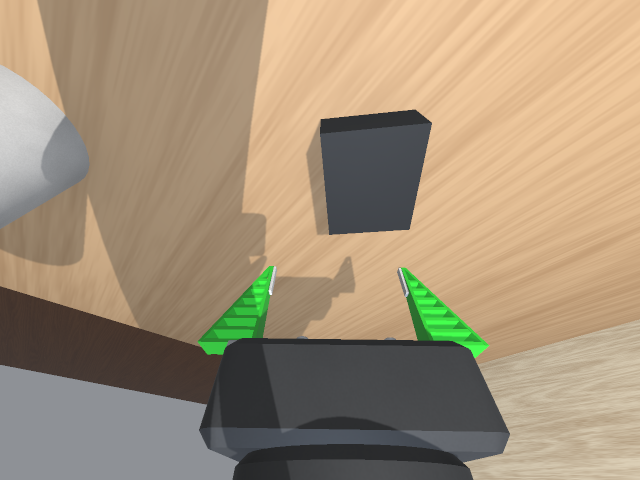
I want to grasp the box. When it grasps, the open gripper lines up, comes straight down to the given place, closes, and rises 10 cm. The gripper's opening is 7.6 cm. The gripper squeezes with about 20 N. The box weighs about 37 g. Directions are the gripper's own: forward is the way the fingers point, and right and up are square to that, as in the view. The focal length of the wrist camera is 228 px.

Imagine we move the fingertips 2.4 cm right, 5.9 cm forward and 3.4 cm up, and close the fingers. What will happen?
It's held firmly, and lifts cleanly.

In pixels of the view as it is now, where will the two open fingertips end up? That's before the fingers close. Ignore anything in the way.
[316, 174] and [421, 175]

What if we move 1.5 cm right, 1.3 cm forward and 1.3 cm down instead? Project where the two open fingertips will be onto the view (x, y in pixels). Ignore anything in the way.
[302, 267] and [410, 268]

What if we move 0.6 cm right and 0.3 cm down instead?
[286, 271] and [405, 272]

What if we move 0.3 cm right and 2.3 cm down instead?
[285, 289] and [394, 291]

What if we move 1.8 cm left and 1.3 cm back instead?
[243, 284] and [372, 286]
